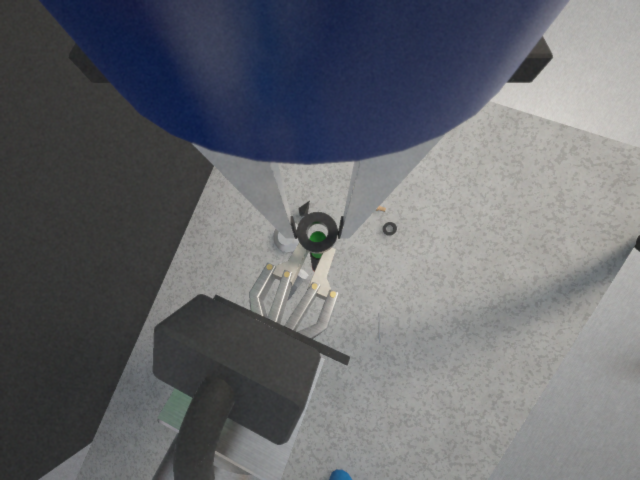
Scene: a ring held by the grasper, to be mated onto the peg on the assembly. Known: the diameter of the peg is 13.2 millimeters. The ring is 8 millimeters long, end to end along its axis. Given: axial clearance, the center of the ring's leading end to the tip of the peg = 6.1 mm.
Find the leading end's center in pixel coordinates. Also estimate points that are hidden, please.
(317, 234)

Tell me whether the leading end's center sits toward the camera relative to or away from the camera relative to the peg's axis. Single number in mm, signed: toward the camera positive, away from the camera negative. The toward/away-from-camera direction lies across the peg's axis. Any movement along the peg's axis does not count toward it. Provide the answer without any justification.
-2

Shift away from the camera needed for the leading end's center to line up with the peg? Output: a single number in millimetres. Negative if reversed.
-2

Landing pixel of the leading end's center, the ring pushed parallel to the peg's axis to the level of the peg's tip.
(317, 236)

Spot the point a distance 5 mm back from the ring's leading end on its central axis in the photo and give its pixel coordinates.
(317, 232)

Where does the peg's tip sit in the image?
(318, 238)

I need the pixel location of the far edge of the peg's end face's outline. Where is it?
(317, 230)

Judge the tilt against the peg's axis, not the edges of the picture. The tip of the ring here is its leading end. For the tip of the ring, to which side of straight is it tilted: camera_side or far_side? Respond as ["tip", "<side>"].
["tip", "far_side"]

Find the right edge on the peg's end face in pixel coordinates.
(326, 238)
